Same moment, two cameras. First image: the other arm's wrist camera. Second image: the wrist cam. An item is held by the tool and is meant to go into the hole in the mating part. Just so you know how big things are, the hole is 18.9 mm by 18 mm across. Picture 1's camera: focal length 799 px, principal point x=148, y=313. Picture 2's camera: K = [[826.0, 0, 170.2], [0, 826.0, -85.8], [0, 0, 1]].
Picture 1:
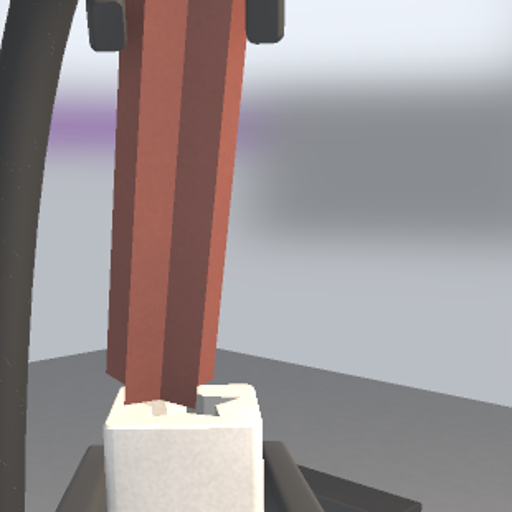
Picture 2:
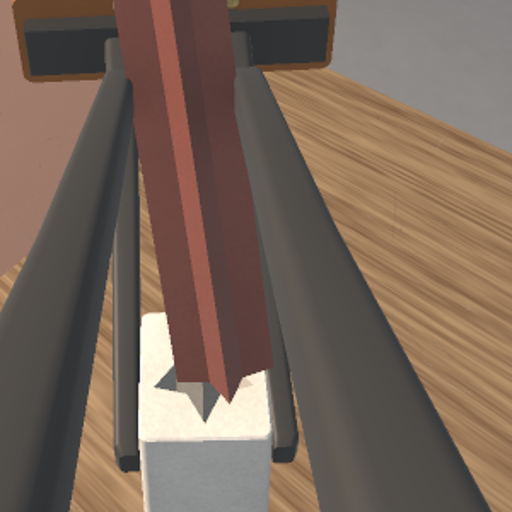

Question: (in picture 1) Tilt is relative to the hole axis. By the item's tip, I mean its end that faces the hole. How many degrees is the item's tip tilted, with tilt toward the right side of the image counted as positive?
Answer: -6°

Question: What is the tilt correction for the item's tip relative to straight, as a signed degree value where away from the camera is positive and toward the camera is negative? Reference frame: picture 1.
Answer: -14°

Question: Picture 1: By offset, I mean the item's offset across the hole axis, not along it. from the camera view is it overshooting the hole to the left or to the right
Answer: to the left

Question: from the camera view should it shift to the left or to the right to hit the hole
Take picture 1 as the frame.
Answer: to the right

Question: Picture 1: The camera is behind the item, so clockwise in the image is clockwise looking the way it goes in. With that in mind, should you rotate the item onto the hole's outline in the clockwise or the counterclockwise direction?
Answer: Rotate it in the clockwise direction.
